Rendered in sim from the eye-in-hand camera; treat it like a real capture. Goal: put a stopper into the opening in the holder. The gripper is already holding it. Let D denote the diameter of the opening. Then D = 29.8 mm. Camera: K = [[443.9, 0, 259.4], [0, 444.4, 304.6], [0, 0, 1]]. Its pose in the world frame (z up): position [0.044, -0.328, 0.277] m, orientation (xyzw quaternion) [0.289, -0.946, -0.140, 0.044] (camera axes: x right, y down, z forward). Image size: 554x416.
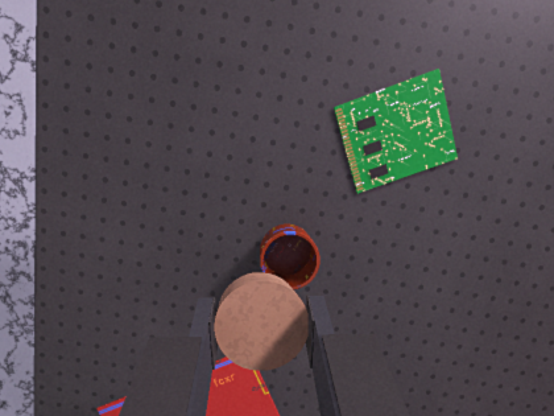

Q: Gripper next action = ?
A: Tilt the stopper's back end 4 degrees left, pivoting on its leading end. Shift the stopper 18.3 mm right and 0.6 mm up in the image. Then push it straight in.
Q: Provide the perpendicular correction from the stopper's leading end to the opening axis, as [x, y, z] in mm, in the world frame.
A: [-14.8, -10.7, 0.0]
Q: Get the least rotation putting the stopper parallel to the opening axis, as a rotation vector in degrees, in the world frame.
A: [-2, 4, 0]
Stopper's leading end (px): (256, 300)
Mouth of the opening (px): (290, 261)
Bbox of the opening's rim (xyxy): [263, 234, 316, 287]
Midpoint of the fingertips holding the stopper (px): (261, 319)
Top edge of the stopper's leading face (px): (256, 272)
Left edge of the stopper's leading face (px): (228, 300)
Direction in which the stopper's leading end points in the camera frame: [-0.07, -0.30, 0.95]
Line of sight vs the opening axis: 12 degrees
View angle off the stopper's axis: 17 degrees
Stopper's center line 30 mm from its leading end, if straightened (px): (255, 325)
